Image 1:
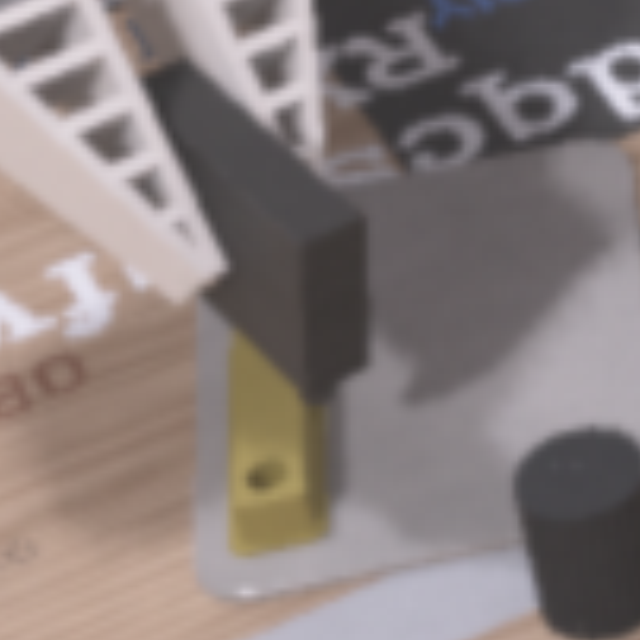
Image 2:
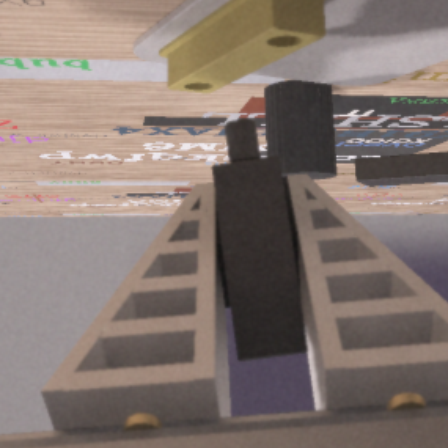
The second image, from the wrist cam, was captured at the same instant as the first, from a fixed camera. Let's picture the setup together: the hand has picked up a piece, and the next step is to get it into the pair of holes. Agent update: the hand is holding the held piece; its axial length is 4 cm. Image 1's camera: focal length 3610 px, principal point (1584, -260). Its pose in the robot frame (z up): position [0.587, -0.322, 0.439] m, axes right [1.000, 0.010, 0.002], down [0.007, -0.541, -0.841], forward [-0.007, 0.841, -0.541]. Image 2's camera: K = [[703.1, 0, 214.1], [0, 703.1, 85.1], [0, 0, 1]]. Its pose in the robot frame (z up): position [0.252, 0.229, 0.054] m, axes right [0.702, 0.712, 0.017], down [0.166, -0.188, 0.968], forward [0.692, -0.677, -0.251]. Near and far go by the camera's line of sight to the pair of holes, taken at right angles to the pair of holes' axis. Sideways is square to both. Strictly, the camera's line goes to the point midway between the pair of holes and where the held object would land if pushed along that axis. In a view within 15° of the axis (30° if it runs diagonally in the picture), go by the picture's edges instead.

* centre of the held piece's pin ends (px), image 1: (252, 336)
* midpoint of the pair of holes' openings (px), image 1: (266, 399)
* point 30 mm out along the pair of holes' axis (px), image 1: (230, 264)
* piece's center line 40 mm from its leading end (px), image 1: (241, 148)
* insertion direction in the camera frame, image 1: [0.00, 0.84, 0.54]
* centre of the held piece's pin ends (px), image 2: (240, 130)
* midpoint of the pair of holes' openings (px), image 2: (237, 66)
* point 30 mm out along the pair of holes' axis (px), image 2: (240, 206)
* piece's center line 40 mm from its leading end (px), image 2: (269, 326)
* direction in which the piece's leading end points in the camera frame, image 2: [-0.14, -0.98, 0.17]
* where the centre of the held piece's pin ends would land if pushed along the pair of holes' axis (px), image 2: (239, 66)
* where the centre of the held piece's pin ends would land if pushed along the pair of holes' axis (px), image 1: (269, 398)
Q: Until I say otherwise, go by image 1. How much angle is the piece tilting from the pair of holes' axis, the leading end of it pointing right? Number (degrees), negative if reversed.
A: -8
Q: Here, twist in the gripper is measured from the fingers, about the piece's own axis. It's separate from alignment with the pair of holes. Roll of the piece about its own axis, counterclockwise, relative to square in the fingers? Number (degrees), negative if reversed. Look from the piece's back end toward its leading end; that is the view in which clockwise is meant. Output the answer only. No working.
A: 0
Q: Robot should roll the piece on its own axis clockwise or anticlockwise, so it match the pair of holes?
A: clockwise
